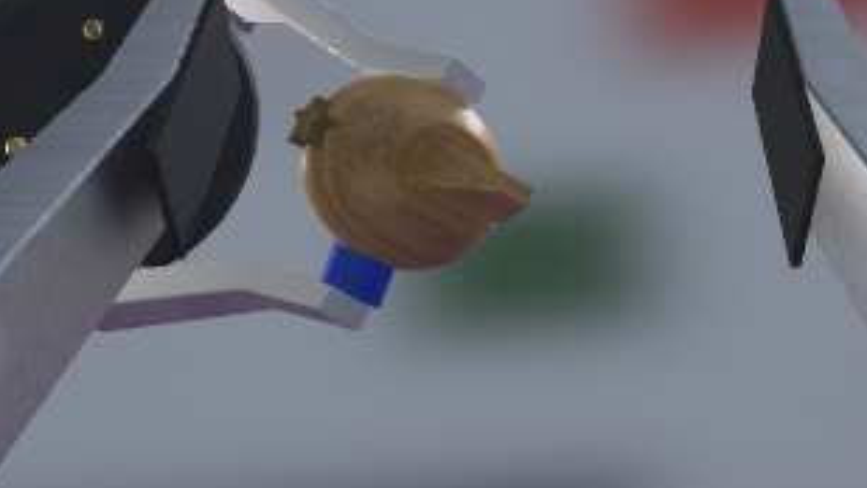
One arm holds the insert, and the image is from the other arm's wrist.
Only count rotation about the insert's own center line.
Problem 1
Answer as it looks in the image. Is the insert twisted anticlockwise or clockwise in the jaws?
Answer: Anticlockwise
